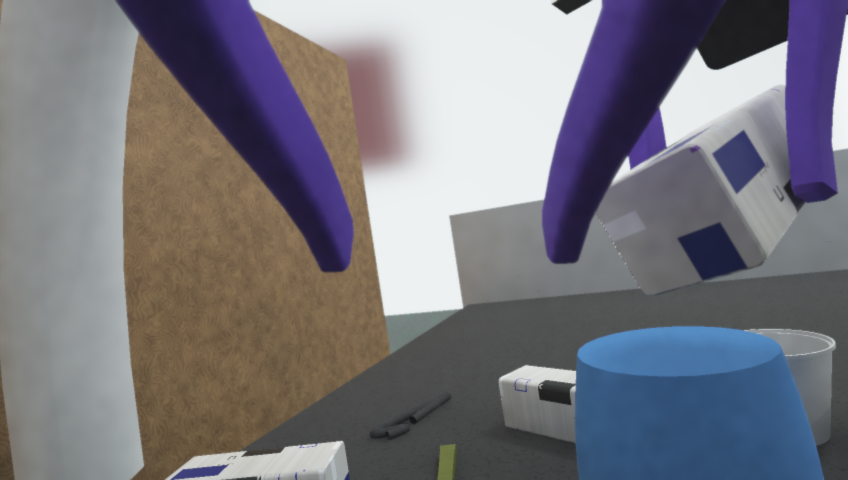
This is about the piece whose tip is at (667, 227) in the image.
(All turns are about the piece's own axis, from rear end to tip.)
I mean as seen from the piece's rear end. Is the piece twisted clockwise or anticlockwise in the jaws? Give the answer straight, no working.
Clockwise
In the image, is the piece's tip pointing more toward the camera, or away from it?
Toward
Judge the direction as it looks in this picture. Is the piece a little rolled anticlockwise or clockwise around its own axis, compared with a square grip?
Anticlockwise
